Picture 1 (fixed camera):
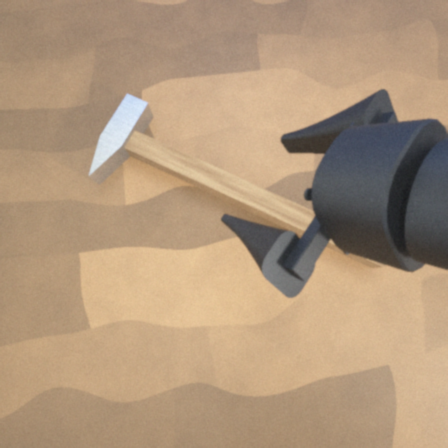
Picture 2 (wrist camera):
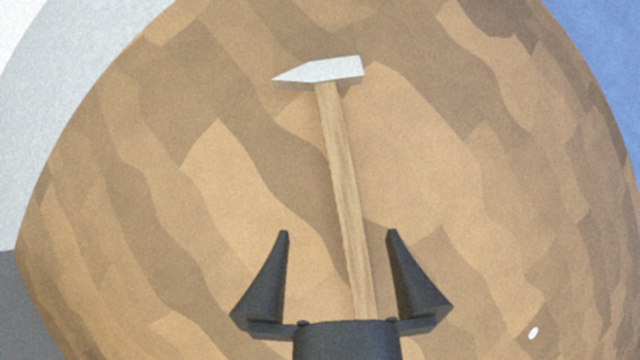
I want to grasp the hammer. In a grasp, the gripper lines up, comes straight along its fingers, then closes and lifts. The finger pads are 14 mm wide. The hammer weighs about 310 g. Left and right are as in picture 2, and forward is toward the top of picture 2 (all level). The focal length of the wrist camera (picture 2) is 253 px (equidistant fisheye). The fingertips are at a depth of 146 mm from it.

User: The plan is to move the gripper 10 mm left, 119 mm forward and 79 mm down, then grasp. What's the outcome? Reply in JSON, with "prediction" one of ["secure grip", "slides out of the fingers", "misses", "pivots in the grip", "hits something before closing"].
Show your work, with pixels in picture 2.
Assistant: Open fingertips: (291, 94) and (351, 94)
Their height above the table: 10 mm
Way in: clear.
The fingers overlap it by 14 mm from their tips.
Width at the pads: 22 mm
Once gripped, the pads press on it about 5° from head-on.
Weight: about 310 g
Center of mass: (329, 95)
The pads can hold that.
Answer: {"prediction": "secure grip"}
